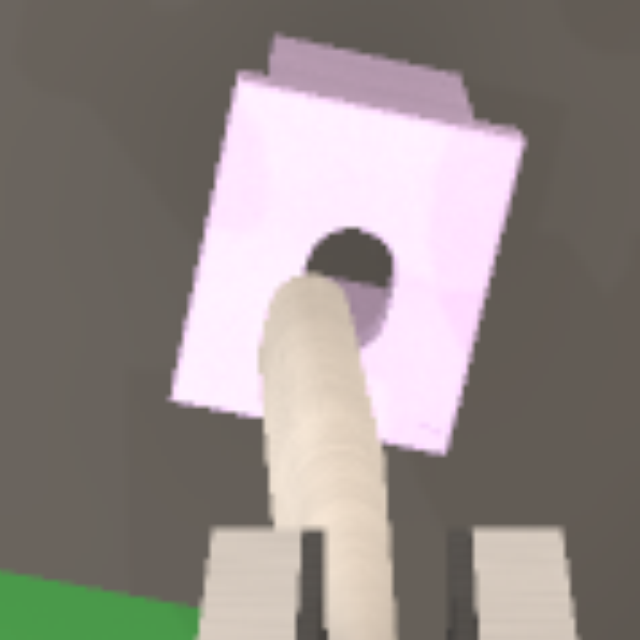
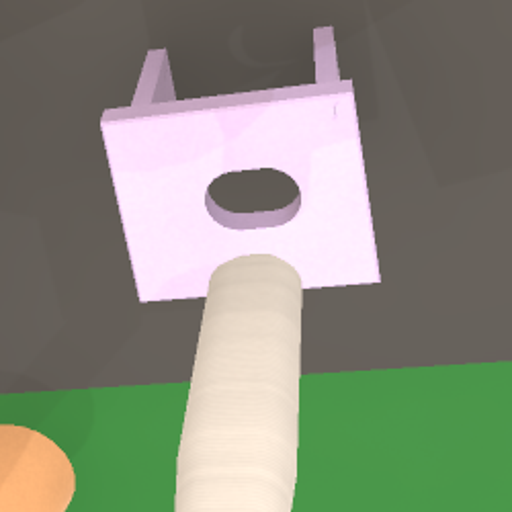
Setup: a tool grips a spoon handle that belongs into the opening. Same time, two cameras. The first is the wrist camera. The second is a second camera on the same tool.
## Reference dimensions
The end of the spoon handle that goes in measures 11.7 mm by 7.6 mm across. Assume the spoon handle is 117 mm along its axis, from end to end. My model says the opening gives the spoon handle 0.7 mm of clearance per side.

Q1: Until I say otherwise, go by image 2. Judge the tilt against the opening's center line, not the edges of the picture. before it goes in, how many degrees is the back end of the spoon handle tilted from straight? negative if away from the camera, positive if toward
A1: +3°
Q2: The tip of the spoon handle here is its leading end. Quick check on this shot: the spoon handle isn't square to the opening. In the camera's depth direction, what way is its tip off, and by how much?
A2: Away from the camera, 3°
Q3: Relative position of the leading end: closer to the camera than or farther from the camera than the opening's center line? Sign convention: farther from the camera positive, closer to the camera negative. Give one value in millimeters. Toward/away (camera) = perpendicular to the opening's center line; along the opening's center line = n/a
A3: 4.4
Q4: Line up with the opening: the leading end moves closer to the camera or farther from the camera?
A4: Closer
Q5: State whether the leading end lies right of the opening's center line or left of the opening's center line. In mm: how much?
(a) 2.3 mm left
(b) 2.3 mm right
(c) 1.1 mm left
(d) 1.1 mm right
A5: d
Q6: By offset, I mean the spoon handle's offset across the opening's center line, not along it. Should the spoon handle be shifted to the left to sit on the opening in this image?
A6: Yes
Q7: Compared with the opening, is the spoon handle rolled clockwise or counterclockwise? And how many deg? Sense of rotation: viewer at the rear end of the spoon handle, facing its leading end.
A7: 1° clockwise
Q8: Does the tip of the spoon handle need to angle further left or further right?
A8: Further left
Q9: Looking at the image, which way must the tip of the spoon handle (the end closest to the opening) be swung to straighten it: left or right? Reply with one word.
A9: left
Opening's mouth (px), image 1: [346, 291]
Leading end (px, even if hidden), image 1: [301, 319]
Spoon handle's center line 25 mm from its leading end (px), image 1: [317, 420]
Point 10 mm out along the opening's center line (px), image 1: [348, 325]
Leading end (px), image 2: [257, 269]
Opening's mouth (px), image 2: [252, 199]
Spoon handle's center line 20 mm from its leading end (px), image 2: [247, 359]
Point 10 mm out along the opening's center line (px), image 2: [250, 237]
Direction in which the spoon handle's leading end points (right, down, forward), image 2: [0.20, -0.30, 0.93]
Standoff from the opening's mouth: 10.5 mm
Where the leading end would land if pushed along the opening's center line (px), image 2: [259, 228]
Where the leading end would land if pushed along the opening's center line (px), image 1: [301, 283]
